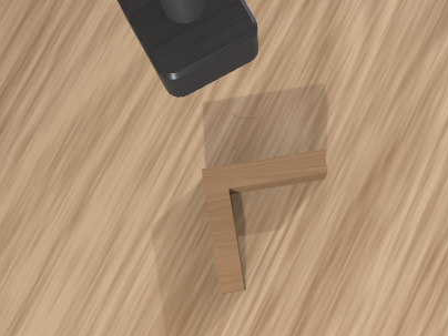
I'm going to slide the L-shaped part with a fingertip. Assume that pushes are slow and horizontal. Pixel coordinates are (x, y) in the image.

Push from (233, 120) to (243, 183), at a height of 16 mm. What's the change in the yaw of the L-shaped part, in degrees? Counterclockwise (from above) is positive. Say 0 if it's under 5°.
0
